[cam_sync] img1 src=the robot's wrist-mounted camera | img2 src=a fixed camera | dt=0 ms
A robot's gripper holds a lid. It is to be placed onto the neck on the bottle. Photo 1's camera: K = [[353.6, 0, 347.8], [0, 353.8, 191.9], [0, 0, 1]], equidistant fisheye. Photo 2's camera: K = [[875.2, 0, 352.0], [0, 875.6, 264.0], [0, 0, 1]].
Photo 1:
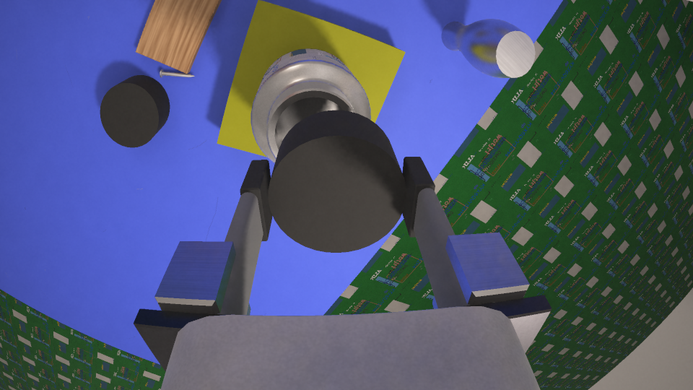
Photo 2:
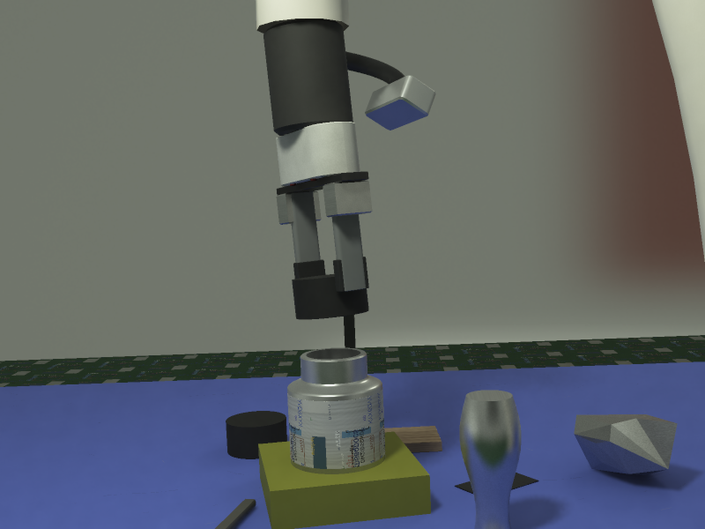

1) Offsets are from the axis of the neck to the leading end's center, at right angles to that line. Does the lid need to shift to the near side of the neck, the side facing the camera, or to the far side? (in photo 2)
far
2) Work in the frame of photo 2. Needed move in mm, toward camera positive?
-9.8 mm
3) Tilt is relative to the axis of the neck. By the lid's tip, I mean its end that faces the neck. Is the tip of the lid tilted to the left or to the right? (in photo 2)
The tip is tilted to the right.
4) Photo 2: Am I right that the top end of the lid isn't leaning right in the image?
Yes
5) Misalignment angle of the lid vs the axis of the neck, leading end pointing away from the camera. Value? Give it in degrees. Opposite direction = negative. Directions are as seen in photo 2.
-4
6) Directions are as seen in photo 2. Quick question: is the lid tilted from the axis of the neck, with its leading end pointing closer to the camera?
yes
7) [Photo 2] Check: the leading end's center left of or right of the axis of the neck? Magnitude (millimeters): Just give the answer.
right, 0.7 mm
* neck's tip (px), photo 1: (313, 134)
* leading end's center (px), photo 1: (335, 166)
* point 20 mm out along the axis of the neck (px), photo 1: (315, 148)
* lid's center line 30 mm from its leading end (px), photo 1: (337, 199)
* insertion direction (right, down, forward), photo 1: [-0.14, -0.50, 0.85]
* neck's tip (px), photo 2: (333, 353)
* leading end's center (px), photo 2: (332, 314)
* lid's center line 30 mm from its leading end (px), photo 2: (328, 276)
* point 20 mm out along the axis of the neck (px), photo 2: (332, 329)
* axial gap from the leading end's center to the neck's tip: 33.0 mm
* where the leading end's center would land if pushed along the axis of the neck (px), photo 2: (334, 356)
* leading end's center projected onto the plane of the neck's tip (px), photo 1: (329, 140)
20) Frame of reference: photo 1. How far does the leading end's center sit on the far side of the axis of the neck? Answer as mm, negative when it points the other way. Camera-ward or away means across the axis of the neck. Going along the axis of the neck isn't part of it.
5.6
